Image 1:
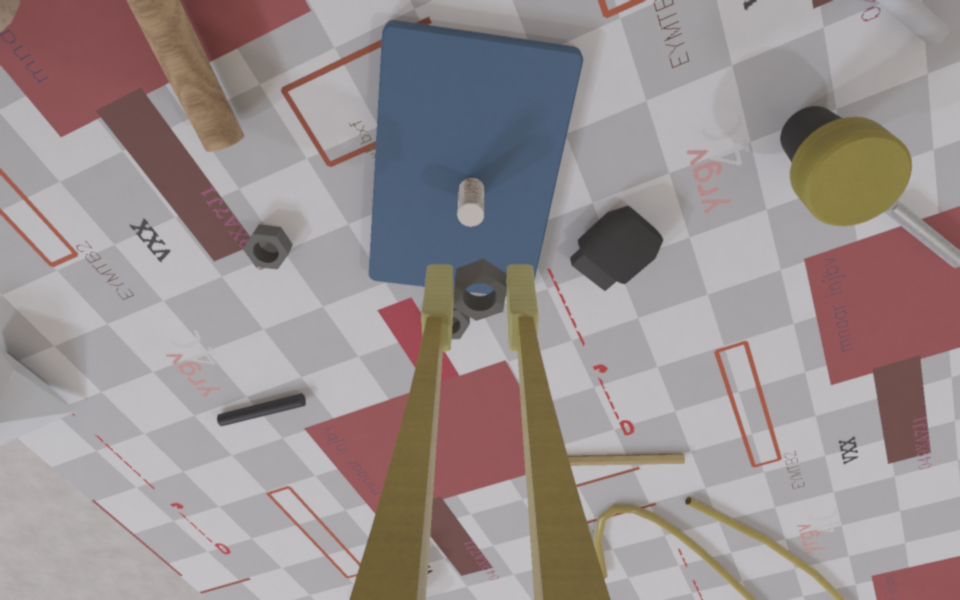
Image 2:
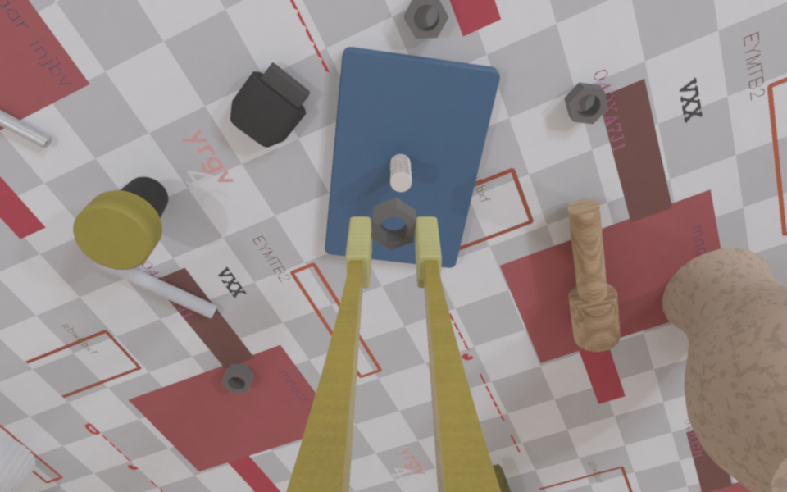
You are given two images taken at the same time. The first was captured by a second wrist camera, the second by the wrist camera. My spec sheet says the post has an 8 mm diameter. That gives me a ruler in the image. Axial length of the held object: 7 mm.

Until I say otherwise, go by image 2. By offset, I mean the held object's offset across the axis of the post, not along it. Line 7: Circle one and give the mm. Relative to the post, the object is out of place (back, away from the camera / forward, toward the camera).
Forward, toward the camera, 2.7 mm
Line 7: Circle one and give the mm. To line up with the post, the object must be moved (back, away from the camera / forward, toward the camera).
Back, away from the camera, 2.7 mm
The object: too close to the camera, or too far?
Too close
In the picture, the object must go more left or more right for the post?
More right
